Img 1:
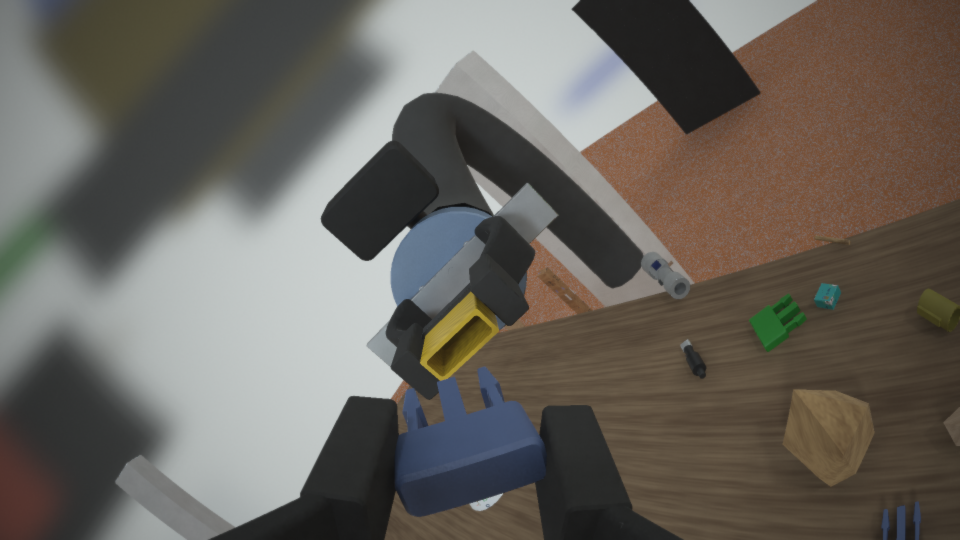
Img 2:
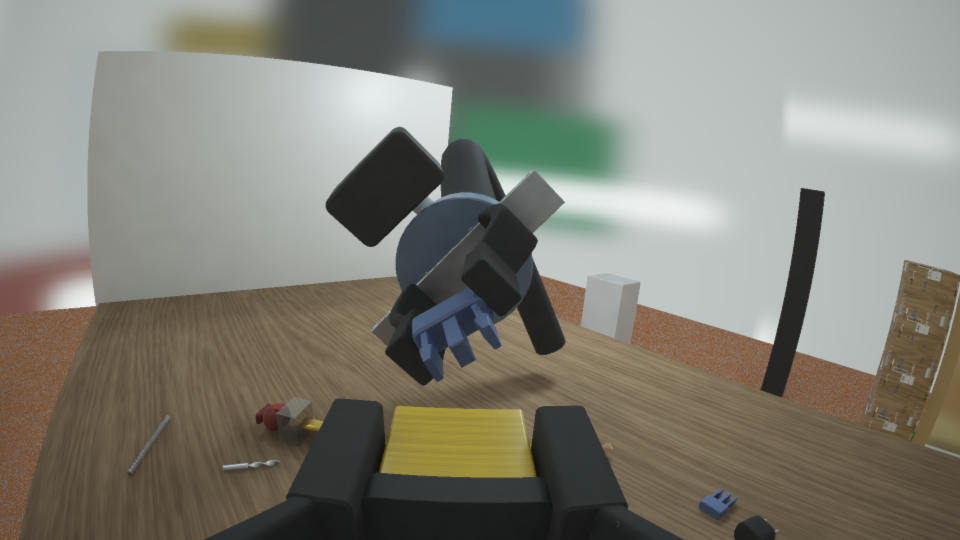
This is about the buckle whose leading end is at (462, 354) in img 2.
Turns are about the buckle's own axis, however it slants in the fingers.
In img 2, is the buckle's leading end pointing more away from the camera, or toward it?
toward

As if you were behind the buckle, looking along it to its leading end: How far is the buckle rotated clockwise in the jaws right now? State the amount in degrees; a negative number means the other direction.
-17.3

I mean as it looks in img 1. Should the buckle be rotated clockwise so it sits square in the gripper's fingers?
yes
